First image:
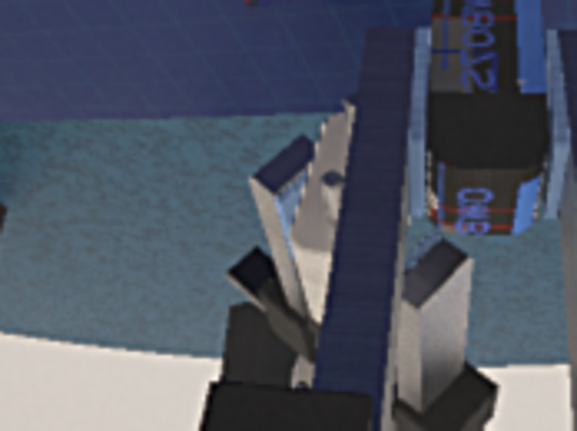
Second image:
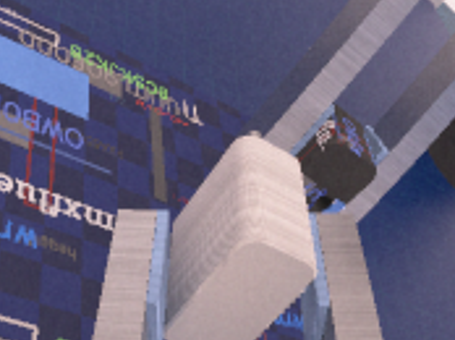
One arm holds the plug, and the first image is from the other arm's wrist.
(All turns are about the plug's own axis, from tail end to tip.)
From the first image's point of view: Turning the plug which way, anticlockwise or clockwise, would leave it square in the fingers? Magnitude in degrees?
clockwise, 30 degrees

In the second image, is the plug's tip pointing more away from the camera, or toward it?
away

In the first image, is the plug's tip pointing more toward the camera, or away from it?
toward

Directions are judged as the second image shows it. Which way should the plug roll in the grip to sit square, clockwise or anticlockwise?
anticlockwise

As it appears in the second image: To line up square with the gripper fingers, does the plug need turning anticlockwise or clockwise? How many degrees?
anticlockwise, 30 degrees

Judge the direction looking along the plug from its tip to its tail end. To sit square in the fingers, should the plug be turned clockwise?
yes
